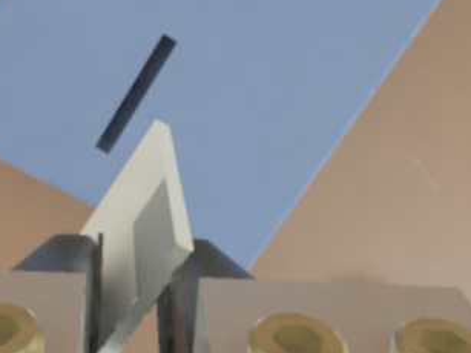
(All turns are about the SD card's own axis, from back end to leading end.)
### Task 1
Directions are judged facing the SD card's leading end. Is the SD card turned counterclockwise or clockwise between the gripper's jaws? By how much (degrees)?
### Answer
counterclockwise, 29 deg

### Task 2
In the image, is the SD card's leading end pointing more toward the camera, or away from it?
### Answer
away
